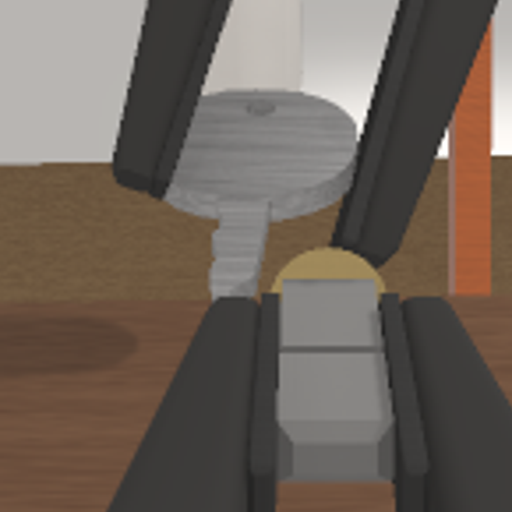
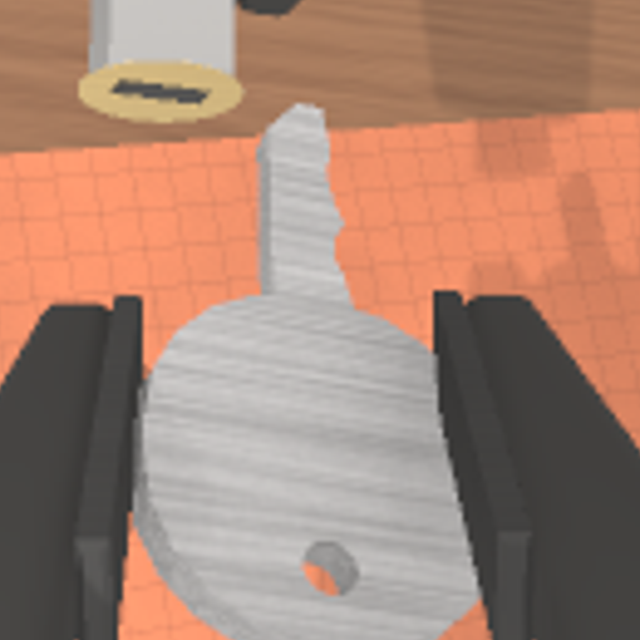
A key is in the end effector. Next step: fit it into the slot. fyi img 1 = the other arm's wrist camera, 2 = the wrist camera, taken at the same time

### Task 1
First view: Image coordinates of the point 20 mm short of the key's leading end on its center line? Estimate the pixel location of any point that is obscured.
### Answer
(242, 201)

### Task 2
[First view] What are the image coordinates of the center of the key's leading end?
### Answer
(220, 300)

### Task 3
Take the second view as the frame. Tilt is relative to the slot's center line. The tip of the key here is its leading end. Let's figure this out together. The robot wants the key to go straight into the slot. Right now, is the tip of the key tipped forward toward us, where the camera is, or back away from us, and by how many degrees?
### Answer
Back away from us, 17 degrees.

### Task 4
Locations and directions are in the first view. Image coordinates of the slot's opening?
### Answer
(328, 304)

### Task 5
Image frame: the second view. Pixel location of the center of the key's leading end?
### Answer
(302, 115)

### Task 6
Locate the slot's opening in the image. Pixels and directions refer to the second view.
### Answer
(160, 92)

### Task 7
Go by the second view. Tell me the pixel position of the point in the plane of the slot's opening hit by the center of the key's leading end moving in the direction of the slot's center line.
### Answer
(302, 109)

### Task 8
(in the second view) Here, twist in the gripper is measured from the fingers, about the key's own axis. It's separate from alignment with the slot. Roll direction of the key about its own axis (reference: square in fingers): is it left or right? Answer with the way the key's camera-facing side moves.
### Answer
Right

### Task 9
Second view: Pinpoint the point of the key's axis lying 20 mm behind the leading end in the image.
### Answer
(311, 329)

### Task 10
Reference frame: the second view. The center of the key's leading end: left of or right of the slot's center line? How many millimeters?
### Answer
11.2 mm right

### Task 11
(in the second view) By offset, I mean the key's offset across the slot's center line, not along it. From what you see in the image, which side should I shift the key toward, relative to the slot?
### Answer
The left

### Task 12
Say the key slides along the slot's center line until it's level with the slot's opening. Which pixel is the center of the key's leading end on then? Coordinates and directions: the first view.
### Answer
(220, 301)

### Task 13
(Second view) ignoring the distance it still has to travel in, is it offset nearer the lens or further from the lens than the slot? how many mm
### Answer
further from the lens, 3.6 mm

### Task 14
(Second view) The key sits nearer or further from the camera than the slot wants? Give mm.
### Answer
Further, 3.6 mm.

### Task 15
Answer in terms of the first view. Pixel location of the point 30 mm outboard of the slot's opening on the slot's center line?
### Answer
(324, 222)

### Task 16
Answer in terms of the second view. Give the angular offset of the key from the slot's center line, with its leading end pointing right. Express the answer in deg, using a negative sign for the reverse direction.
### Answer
-1

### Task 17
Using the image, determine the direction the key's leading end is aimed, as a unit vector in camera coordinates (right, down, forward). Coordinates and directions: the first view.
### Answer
[-0.09, 0.50, -0.86]

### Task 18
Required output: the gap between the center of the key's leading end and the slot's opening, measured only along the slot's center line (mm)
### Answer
0.6

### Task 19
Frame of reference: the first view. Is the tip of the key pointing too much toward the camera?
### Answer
No

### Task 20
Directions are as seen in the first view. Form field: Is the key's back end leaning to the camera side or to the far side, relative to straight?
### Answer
The back end leans 17° to the camera side.

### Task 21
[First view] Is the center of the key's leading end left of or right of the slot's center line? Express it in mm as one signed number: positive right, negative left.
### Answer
-11.8

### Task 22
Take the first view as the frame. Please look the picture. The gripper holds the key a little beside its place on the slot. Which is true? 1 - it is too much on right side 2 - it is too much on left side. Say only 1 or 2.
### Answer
2
